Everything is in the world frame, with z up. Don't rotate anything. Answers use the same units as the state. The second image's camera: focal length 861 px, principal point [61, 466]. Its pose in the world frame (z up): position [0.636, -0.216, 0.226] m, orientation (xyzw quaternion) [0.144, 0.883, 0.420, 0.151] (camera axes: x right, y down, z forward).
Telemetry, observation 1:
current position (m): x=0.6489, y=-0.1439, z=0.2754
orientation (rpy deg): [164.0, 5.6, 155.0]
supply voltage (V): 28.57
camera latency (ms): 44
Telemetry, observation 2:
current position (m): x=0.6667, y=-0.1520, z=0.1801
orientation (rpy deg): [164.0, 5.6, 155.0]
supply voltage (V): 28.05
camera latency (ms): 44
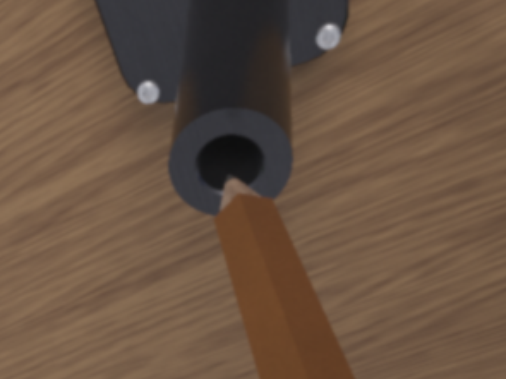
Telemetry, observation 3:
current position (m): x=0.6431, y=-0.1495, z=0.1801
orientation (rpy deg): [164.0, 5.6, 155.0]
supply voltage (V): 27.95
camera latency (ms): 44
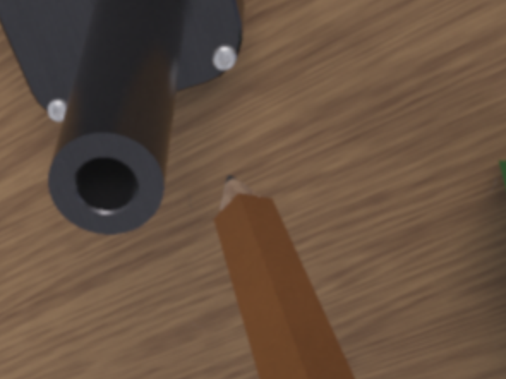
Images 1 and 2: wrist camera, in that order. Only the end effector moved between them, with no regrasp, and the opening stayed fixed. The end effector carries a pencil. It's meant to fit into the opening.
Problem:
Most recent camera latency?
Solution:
44 ms
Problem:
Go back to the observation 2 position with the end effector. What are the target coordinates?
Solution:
x=0.6667, y=-0.1520, z=0.1801
